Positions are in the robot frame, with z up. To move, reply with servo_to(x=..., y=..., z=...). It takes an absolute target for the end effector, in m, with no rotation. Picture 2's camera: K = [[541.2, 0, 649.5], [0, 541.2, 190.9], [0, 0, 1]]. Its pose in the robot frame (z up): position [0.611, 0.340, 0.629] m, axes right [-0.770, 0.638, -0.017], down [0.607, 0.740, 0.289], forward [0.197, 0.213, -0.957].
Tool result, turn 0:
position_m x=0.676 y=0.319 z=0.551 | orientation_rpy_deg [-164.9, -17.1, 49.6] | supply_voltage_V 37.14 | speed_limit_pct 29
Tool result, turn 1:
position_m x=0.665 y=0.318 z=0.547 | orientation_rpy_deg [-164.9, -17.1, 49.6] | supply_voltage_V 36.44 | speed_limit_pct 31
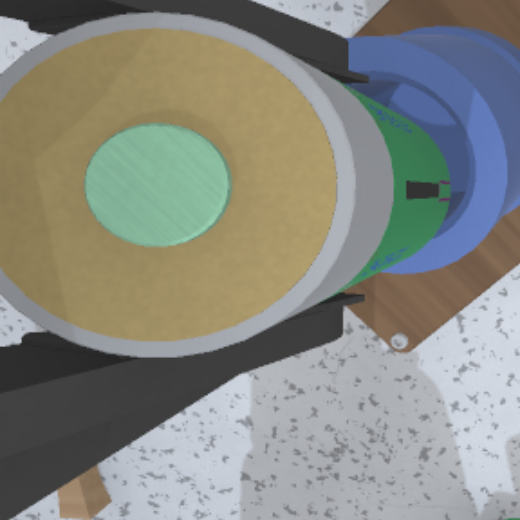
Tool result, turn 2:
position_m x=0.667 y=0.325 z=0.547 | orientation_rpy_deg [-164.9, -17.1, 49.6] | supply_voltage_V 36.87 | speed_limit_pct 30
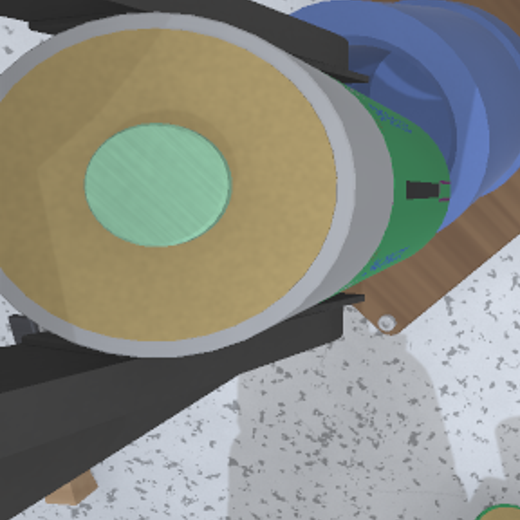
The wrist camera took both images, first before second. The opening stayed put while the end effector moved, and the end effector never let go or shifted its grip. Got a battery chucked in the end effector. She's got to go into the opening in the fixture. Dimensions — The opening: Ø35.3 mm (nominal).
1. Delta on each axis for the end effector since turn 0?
x=-0.009 y=0.006 z=-0.004
